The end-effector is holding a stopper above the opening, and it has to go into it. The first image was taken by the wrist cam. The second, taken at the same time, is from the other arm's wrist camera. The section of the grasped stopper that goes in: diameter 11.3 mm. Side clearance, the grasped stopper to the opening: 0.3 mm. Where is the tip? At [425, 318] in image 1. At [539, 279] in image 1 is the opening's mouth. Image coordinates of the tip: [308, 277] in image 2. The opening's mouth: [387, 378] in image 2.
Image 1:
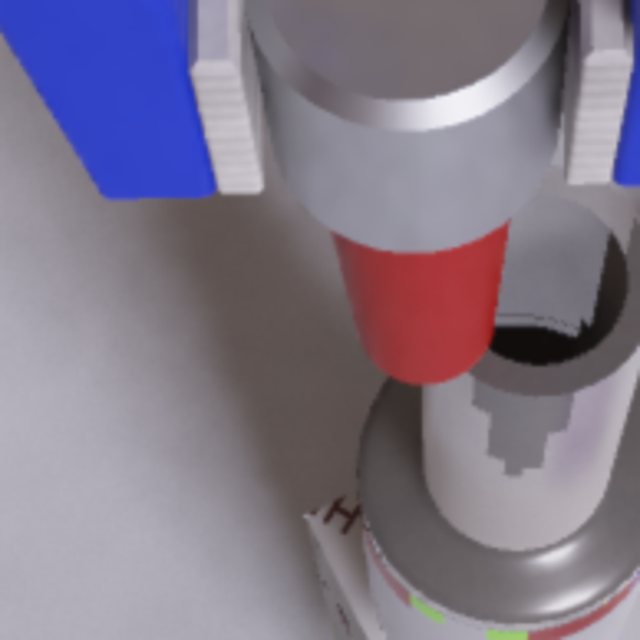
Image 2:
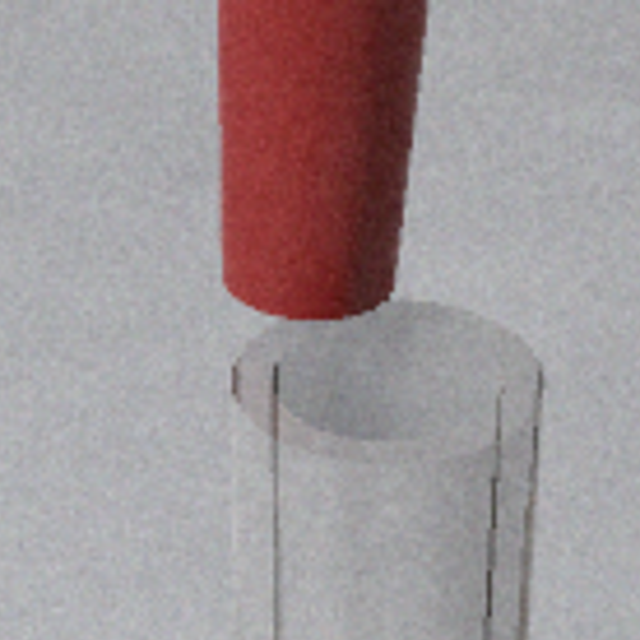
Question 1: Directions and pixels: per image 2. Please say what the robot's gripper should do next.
Tilt the stopper's tail end 2° left, pivoting on its tip. Shift the stopper 4.2 mm right and 7.2 mm towards the camera. Then guide it straight in.
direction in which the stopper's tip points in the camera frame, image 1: [0.02, 0.17, 0.98]
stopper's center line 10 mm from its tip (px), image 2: [317, 99]
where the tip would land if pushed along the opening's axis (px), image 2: [308, 306]
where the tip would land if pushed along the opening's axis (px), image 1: [425, 326]
